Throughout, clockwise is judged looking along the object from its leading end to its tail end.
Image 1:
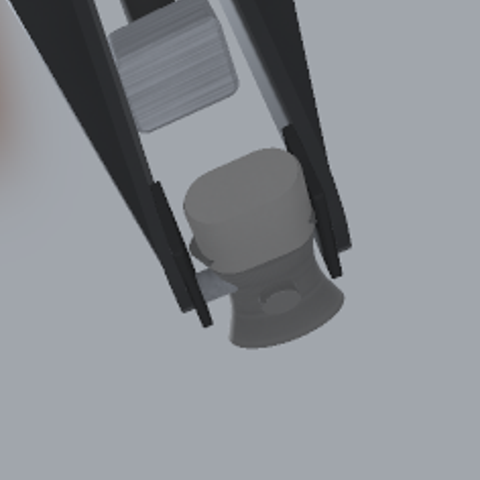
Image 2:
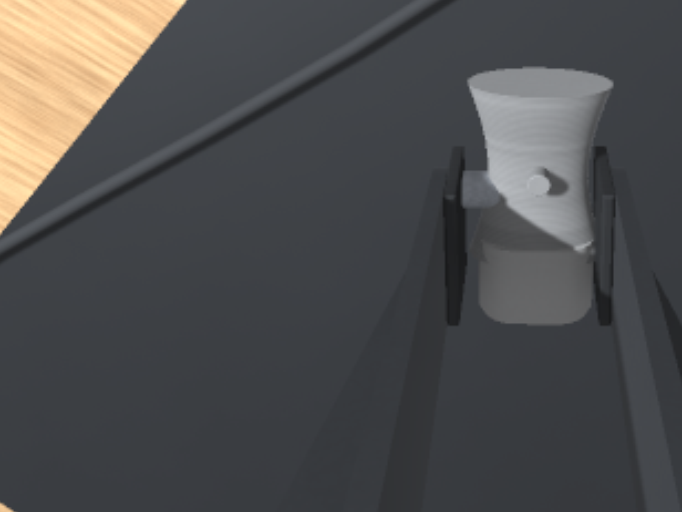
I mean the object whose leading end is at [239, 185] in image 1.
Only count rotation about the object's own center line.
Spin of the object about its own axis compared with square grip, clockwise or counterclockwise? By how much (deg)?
0°
